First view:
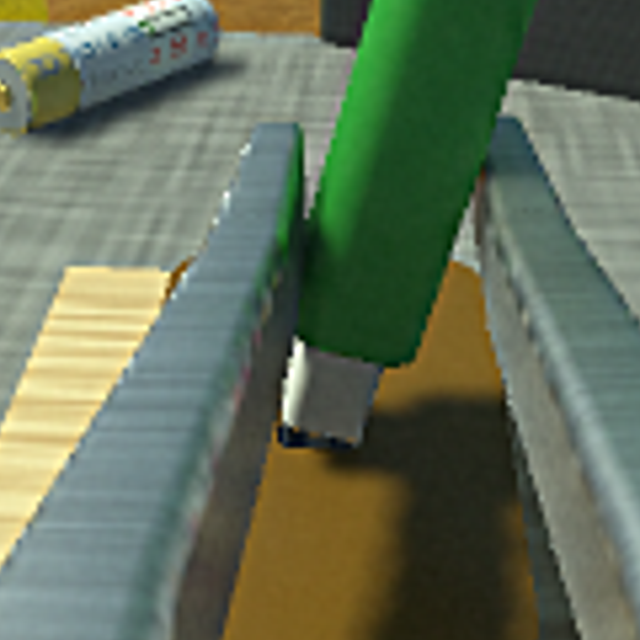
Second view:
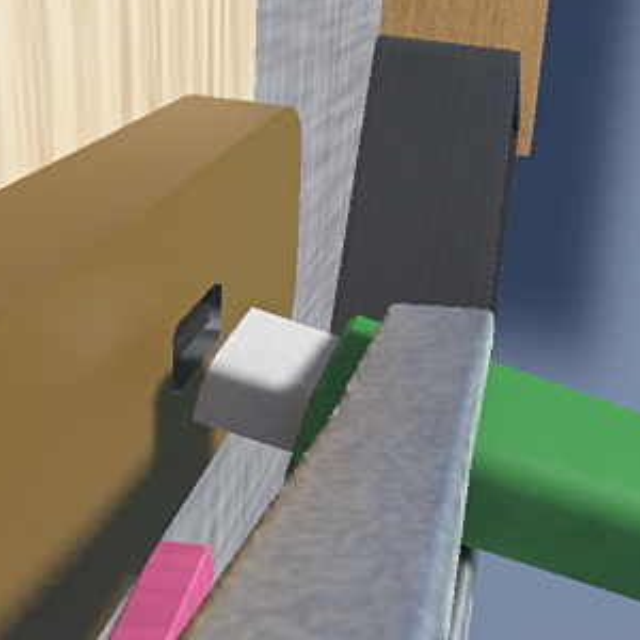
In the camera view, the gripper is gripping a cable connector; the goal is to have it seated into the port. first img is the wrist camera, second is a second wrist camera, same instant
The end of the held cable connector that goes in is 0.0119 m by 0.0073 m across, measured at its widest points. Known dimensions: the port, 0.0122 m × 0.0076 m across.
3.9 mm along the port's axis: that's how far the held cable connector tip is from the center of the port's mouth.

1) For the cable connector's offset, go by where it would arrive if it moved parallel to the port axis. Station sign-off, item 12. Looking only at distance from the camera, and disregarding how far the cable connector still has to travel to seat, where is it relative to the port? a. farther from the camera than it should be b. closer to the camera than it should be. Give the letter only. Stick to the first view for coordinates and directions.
b

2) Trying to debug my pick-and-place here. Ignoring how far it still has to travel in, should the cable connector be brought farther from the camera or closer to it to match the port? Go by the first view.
Farther

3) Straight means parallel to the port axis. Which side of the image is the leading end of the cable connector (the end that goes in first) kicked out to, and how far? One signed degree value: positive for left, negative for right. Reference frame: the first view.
14°

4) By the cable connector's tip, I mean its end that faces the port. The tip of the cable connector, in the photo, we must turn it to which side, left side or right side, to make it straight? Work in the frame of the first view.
right
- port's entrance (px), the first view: (319, 413)
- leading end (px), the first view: (322, 401)
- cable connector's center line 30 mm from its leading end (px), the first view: (416, 109)
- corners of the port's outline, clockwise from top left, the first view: (283, 379), (360, 381), (359, 450), (276, 448)
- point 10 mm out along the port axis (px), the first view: (321, 324)
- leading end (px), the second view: (222, 360)
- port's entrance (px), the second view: (198, 334)
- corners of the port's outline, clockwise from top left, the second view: (221, 275), (220, 338), (172, 399), (172, 328)
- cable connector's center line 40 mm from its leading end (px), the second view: (599, 486)
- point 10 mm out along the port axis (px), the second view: (295, 345)
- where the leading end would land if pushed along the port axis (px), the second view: (182, 355)
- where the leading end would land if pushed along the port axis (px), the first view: (321, 436)

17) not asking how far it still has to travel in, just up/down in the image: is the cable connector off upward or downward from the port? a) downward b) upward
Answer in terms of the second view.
a

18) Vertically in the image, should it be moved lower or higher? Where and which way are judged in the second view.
Higher
